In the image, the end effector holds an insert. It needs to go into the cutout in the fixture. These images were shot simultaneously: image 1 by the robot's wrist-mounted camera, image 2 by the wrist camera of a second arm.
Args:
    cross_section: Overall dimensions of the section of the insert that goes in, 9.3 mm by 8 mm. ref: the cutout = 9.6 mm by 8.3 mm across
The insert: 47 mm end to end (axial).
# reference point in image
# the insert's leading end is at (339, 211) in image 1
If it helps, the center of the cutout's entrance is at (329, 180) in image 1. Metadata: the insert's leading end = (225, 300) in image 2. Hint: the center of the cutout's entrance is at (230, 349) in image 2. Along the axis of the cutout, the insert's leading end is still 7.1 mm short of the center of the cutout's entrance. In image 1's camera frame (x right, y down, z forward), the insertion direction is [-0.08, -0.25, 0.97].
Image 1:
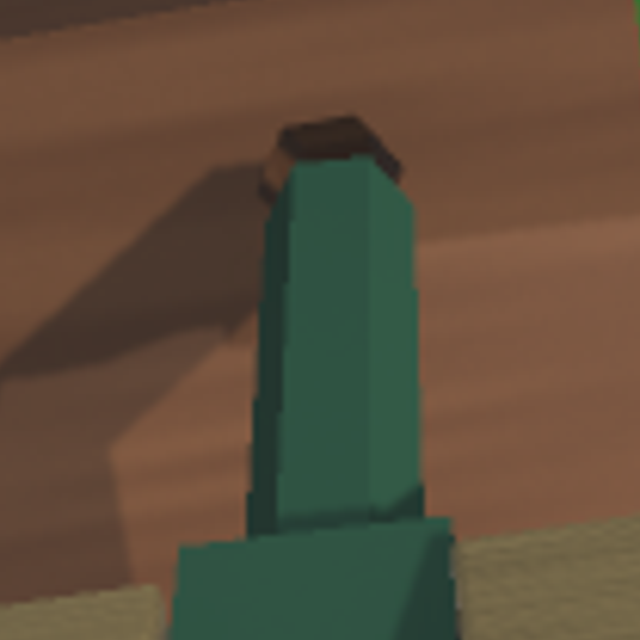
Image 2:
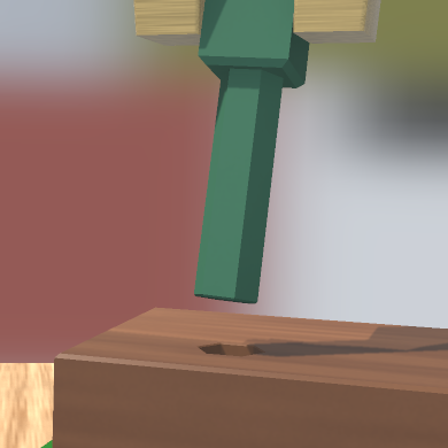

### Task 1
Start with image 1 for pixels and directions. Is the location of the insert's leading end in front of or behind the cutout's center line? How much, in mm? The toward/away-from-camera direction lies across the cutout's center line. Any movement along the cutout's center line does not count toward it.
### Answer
In front, 1 mm
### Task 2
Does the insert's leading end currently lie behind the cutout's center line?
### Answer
No
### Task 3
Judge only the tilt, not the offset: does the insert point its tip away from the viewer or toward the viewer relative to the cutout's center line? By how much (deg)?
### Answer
Toward, 11 deg
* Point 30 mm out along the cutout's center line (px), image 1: (333, 424)
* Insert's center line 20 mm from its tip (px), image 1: (335, 436)
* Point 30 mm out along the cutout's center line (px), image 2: (236, 137)
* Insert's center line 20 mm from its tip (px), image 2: (241, 160)
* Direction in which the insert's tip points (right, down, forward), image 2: [-0.13, 0.98, -0.14]
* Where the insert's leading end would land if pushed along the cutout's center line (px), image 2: (223, 350)
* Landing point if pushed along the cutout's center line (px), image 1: (338, 163)
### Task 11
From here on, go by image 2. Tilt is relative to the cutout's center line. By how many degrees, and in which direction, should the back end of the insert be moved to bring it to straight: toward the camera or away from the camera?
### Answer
10°, toward the camera
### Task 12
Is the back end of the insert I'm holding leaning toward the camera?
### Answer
No.
